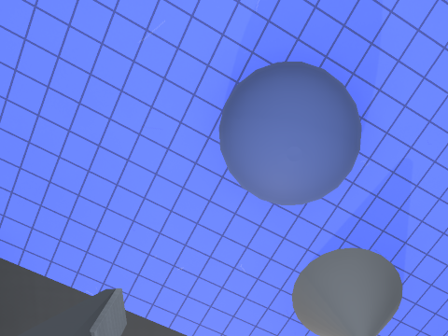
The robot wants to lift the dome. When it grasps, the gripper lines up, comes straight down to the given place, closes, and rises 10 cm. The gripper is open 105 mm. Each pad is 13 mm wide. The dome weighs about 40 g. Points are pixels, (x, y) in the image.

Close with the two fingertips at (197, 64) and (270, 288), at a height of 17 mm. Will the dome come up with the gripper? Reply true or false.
false
